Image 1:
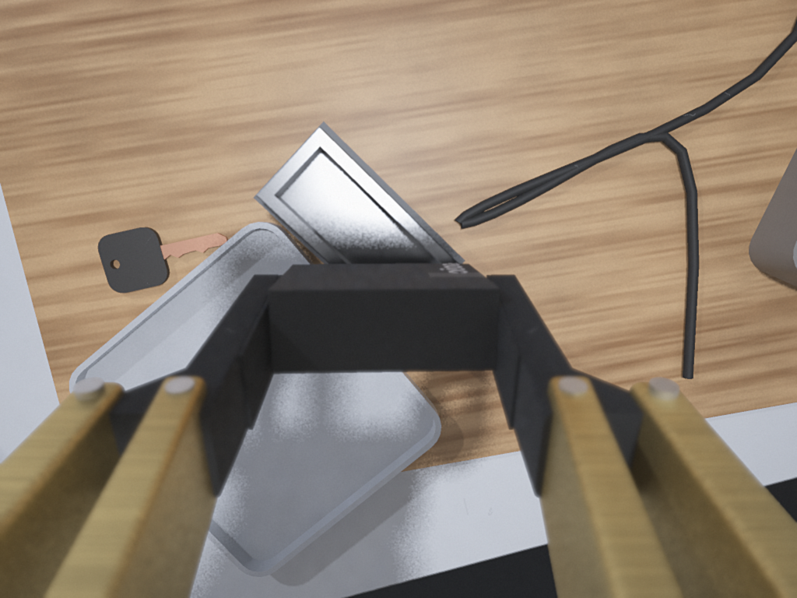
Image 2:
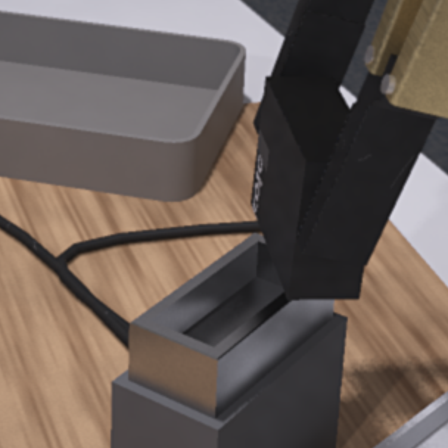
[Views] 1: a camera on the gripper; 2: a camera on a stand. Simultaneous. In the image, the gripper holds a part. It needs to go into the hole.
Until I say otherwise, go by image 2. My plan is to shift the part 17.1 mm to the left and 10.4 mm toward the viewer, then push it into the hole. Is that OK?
No. Swing the part's rear end 3.0° to the left, pivoting on its leading end. Twist it 44.0° clockwise, as seen from its rear end. Then make that move, and guide it straight in.
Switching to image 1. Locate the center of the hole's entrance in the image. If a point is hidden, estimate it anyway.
(360, 231)
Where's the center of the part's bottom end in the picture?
(381, 296)
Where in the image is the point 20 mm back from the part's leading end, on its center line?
(383, 310)
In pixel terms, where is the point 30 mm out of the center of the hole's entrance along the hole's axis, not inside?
(359, 234)
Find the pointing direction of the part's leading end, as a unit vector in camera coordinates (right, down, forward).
[-0.05, -0.20, 0.98]
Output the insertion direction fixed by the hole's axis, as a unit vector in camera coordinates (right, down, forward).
[-0.06, -0.15, 0.99]
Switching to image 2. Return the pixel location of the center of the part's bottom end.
(302, 249)
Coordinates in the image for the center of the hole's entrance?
(237, 291)
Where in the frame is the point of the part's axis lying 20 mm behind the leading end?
(310, 186)
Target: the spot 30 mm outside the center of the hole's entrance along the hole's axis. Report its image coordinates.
(242, 195)
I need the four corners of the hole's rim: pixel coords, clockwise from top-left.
(149, 320), (258, 241), (319, 263), (213, 347)
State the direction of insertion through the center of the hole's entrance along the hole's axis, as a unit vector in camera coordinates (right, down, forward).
[-0.04, 0.90, 0.43]
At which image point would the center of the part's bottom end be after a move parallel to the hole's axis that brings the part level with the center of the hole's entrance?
(300, 275)
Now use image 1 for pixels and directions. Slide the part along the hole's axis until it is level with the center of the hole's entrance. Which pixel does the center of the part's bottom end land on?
(380, 292)
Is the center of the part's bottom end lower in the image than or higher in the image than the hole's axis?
lower
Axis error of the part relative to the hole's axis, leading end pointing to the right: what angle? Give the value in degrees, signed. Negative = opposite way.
+0.4
